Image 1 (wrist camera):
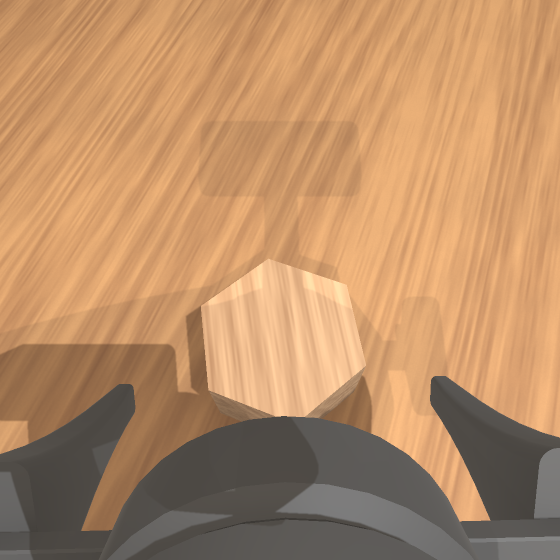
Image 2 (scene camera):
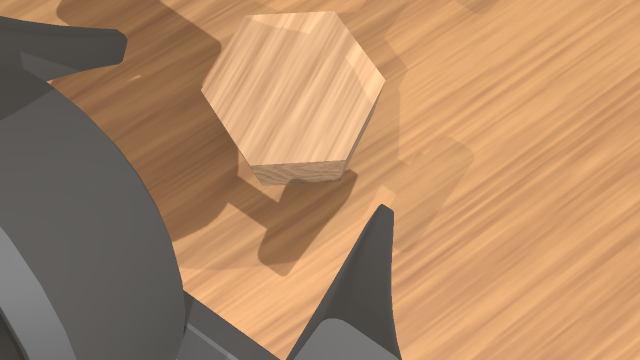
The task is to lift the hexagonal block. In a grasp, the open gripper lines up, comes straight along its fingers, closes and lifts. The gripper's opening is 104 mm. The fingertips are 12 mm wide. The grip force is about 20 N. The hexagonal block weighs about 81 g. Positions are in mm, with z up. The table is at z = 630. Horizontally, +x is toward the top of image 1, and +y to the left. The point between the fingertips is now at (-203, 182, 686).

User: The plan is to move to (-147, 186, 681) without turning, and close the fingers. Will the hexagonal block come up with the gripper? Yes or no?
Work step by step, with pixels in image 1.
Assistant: Open fingertips: (145, 265) and (398, 258)
Their height above the table: 51 mm
Way in: clear.
Between the pads: nothing. They close 9 mm short of it.
Answer: No

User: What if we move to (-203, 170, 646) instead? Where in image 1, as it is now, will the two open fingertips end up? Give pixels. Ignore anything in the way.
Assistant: (187, 421) and (433, 415)

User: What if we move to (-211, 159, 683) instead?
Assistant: (197, 423) and (495, 416)

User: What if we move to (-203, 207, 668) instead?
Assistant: (82, 409) and (353, 402)

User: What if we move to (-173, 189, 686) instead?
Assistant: (125, 317) and (399, 310)

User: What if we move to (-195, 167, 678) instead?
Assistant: (182, 382) and (461, 375)
